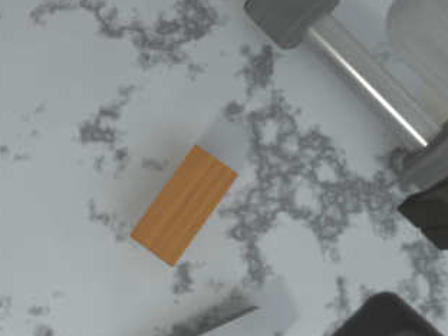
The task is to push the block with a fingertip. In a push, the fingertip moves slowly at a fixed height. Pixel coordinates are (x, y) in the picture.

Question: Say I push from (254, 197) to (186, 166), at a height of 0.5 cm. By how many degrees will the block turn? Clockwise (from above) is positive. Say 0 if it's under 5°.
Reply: -49
